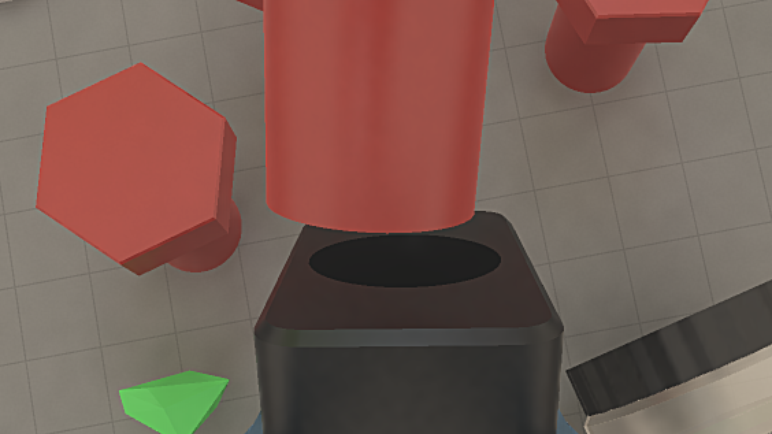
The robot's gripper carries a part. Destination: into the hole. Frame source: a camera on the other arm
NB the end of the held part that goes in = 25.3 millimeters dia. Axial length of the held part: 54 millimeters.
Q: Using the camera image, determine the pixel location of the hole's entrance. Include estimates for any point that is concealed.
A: (404, 258)
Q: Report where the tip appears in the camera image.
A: (371, 204)
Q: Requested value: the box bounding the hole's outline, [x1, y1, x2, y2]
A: [308, 234, 501, 287]
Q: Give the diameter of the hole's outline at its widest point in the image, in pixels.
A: 192 px
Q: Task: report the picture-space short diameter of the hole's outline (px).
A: 53 px
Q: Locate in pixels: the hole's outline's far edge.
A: (403, 234)
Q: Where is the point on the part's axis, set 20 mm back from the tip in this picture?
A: (378, 27)
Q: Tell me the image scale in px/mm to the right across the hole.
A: 6.8
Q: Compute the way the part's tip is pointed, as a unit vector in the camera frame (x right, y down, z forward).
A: [-0.06, 0.90, 0.42]
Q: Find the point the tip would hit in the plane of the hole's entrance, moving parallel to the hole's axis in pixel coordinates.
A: (373, 295)
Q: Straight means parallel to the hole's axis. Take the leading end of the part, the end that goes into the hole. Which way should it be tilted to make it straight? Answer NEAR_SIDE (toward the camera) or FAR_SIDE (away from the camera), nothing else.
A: NEAR_SIDE
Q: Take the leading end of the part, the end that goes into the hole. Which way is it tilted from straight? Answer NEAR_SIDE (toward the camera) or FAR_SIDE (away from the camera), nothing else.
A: FAR_SIDE
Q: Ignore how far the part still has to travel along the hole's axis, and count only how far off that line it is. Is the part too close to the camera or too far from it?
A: Too close
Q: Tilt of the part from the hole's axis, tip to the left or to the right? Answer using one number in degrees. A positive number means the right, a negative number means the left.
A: -4
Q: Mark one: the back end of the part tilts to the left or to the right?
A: right
